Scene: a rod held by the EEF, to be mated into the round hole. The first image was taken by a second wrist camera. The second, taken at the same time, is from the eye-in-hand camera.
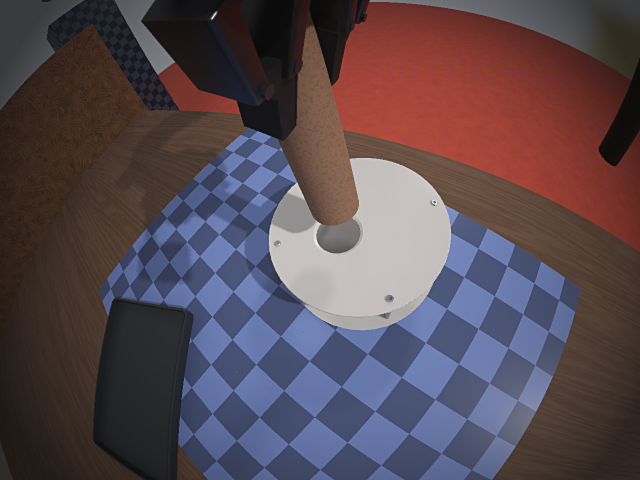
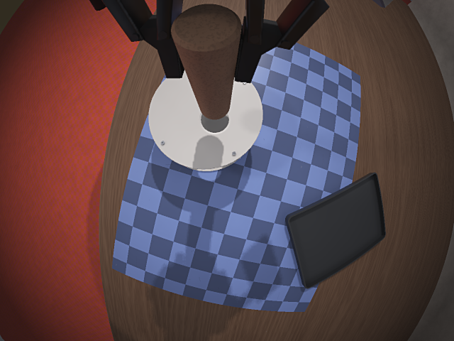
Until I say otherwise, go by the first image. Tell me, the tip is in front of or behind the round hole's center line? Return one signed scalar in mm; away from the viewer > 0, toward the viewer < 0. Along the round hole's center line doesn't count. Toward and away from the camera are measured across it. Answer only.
-2

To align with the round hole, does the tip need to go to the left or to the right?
Left

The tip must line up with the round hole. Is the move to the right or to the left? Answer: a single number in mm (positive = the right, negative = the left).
-3

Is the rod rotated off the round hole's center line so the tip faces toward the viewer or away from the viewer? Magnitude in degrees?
Toward, 3.9°

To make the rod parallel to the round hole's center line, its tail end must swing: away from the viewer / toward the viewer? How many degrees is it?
Toward, 3.9°

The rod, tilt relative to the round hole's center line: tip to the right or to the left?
Right

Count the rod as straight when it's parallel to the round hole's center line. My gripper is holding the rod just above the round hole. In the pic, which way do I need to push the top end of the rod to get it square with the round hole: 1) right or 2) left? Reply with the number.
1

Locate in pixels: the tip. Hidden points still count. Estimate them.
(335, 207)

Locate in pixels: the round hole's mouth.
(337, 232)

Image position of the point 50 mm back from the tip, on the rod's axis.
(314, 145)

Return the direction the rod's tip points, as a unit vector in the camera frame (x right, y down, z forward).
[0.25, 0.53, 0.81]

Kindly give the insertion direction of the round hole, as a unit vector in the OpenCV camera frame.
[0.20, 0.48, 0.85]

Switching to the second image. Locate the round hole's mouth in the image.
(214, 119)

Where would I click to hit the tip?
(214, 105)

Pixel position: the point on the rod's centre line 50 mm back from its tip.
(212, 85)

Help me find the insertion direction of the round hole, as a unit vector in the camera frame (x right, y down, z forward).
[-0.06, 0.05, 1.00]

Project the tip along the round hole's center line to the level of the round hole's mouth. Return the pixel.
(214, 116)

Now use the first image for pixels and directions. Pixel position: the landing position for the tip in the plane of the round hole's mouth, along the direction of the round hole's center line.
(342, 233)
